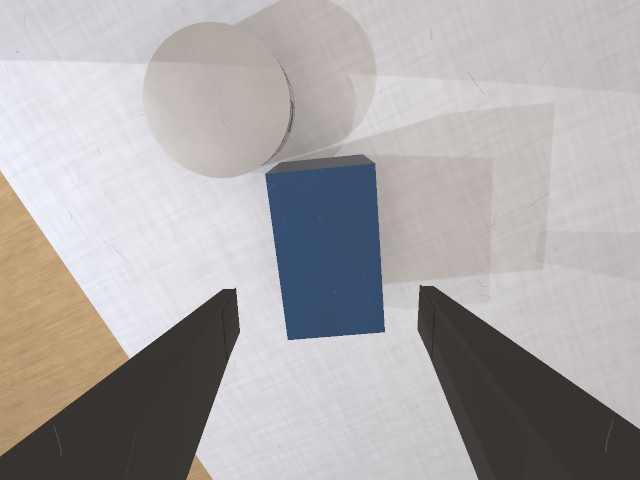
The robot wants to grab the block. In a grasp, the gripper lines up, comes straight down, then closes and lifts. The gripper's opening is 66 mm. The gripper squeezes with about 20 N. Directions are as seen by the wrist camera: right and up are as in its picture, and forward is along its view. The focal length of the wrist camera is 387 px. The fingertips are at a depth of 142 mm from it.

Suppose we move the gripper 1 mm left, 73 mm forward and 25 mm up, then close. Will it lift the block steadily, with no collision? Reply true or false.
true

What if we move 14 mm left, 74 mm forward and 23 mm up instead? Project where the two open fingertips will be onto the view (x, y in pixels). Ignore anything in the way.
(241, 244) and (359, 242)

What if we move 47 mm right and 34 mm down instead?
(365, 402) and (546, 400)

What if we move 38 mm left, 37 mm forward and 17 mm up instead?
(173, 259) and (315, 256)

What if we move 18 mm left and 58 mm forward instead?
(227, 289) and (355, 287)

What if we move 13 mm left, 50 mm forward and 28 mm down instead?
(234, 349) and (366, 347)

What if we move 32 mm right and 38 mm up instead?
(324, 205) and (505, 202)

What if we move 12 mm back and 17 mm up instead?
(230, 266) and (427, 263)

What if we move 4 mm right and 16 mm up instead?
(248, 266) and (428, 263)
